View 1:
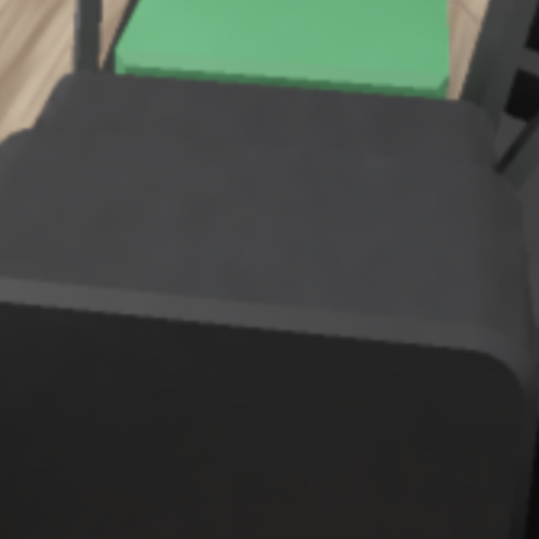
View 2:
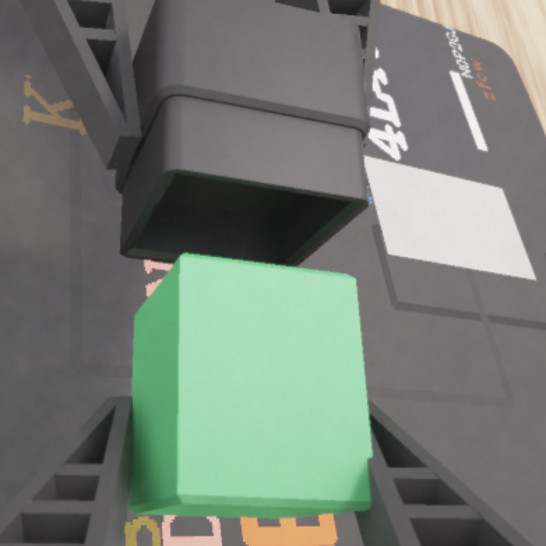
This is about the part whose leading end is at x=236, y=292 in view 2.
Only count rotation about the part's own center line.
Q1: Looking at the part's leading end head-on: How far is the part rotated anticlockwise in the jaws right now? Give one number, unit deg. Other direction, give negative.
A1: 18.6
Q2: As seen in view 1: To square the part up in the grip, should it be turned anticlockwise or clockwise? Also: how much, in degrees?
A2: 18.6° clockwise
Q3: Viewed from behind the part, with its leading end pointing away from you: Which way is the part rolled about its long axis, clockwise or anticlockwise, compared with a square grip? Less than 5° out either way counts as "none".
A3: clockwise
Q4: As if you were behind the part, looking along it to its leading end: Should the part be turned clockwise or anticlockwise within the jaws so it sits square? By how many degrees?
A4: 18.6° anticlockwise
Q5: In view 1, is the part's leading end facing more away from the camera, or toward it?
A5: toward
